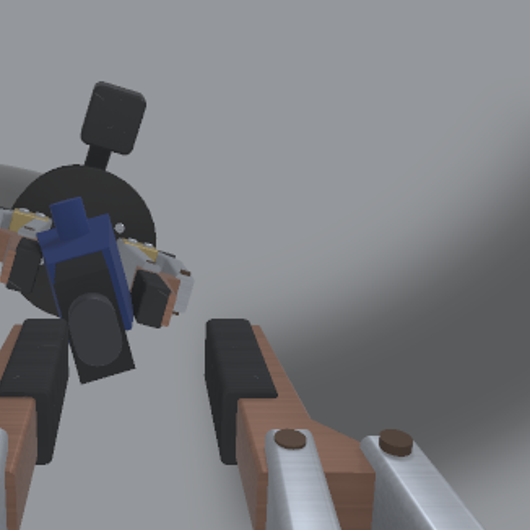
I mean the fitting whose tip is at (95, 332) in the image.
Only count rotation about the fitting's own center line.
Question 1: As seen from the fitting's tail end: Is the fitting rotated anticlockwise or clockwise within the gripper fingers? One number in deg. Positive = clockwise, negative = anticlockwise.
31
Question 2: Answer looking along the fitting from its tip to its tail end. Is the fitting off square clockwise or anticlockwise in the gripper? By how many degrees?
31° anticlockwise
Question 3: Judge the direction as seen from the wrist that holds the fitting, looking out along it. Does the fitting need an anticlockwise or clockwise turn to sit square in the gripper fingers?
anticlockwise
